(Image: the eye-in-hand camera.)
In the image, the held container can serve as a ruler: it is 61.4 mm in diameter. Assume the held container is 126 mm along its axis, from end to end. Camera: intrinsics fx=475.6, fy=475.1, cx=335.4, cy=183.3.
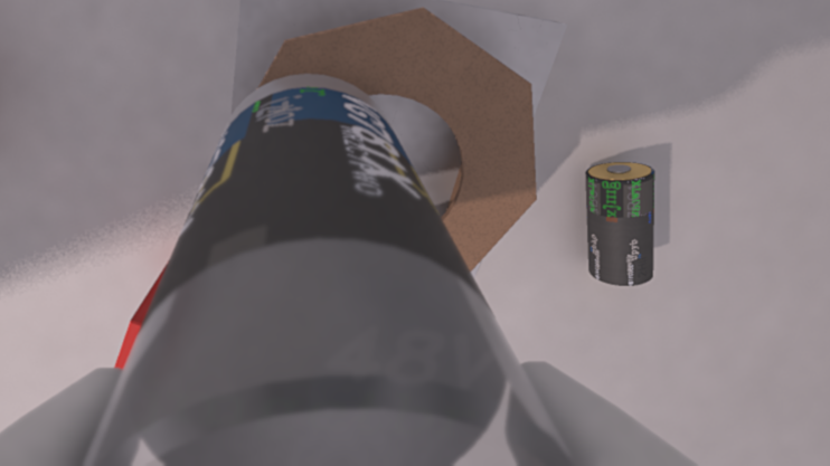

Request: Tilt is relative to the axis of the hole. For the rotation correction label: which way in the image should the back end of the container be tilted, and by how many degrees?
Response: Left, 3°
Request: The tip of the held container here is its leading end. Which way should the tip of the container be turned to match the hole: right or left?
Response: Right
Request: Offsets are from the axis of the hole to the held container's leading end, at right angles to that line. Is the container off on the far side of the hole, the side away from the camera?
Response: No
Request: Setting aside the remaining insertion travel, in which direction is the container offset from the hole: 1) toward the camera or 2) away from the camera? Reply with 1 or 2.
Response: 1
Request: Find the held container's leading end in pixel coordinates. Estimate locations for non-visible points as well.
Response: [309, 159]
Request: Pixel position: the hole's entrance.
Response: [377, 179]
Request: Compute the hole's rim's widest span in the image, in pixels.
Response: 173 px
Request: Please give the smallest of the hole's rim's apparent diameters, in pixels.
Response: 155 px
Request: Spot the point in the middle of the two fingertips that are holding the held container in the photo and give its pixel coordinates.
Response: [324, 404]
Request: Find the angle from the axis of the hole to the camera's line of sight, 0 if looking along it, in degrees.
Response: 26 deg
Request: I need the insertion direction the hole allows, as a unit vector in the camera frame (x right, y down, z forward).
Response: [-0.03, -0.44, 0.90]
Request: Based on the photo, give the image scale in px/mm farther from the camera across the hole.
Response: 2.4
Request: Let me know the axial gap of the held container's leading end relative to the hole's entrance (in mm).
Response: 3.7 mm
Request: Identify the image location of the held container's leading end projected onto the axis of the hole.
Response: [378, 183]
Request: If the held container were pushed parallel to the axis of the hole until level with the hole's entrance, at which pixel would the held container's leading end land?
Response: [309, 155]
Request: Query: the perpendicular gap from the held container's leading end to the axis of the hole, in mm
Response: 26.8 mm
